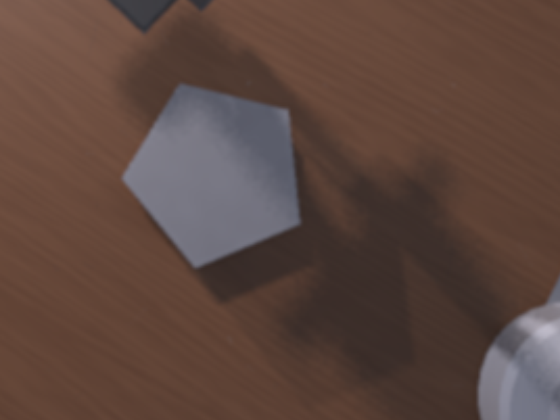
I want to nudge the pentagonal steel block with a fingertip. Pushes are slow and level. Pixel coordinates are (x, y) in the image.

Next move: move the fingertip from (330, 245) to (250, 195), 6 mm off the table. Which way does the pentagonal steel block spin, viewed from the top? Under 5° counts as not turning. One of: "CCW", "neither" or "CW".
neither
